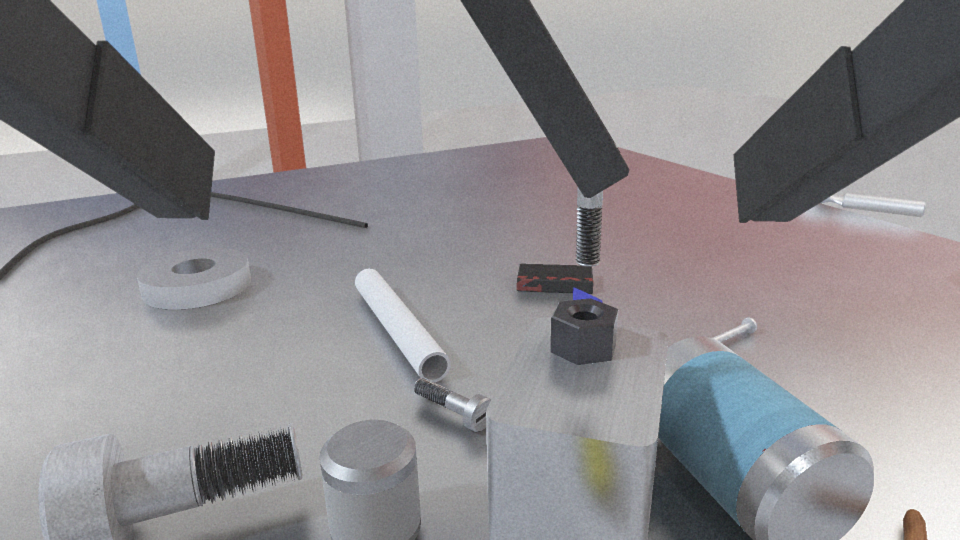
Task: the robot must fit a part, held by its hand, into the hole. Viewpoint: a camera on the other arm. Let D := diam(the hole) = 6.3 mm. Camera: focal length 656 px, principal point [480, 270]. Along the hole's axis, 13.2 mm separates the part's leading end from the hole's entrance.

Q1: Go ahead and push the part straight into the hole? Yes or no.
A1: Yes. It's lined up and straight, so push it straight in.
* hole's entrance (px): [585, 311]
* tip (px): [587, 262]
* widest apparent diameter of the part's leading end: 25 px
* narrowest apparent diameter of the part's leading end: 9 px
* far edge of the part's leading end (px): [588, 258]
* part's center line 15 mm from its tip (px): [589, 201]
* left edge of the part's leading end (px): [575, 261]
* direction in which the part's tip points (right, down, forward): [0.03, 0.93, 0.37]
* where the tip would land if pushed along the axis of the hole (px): [585, 311]
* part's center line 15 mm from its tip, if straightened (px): [590, 202]
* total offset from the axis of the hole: 0.1 mm
